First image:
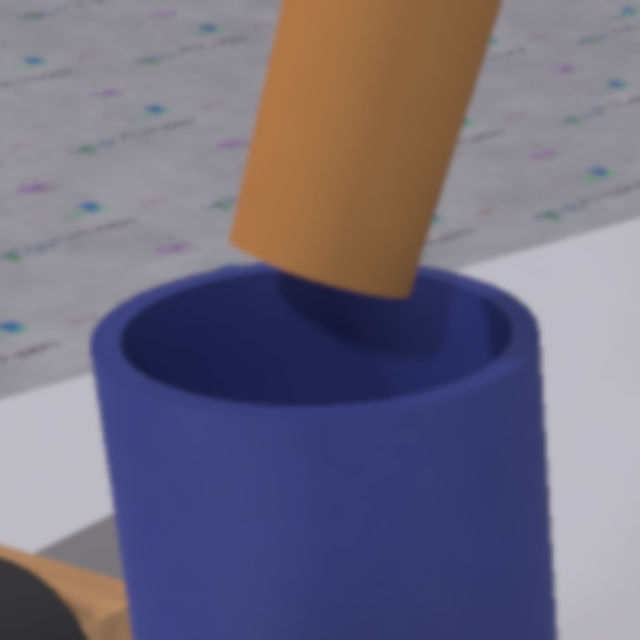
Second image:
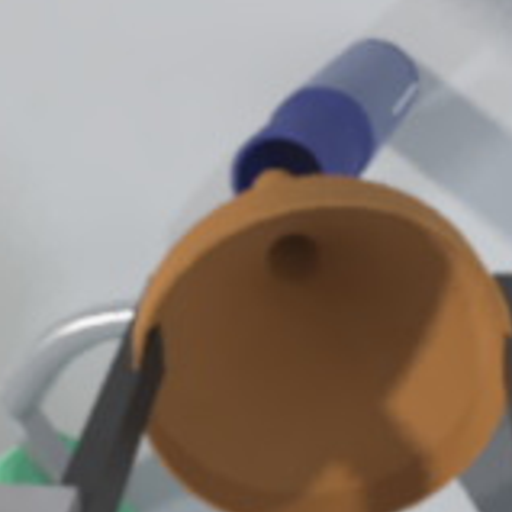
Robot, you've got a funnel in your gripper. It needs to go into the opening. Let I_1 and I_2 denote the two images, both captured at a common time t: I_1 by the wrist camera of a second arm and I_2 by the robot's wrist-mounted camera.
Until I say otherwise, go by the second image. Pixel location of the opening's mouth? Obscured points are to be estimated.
(280, 182)
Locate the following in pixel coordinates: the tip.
(275, 191)
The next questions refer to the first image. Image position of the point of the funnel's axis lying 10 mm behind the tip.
(368, 88)
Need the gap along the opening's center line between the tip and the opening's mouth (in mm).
4.0 mm
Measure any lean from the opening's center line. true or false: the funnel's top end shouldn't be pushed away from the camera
true
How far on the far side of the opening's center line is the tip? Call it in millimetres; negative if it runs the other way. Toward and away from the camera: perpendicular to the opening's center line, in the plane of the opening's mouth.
-0.6
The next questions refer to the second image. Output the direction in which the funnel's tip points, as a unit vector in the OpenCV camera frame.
[-0.19, -0.32, 0.93]
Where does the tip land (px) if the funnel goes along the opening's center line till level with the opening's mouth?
(280, 185)
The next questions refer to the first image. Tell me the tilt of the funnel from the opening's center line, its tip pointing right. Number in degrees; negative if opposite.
-20
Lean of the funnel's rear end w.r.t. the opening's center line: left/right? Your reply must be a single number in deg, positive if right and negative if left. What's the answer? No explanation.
20
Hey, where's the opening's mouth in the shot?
(320, 332)
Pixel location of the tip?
(320, 267)
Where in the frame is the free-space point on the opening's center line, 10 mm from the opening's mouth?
(302, 156)
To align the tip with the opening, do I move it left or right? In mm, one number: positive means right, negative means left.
-0.3
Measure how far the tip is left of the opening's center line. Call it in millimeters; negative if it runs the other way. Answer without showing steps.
-0.3
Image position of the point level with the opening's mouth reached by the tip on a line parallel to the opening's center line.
(327, 336)
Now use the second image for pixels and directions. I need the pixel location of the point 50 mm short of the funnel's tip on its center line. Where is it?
(303, 292)
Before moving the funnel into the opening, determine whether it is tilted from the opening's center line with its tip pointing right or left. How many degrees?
Left, 22 deg
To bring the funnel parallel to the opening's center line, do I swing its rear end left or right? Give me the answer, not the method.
Left
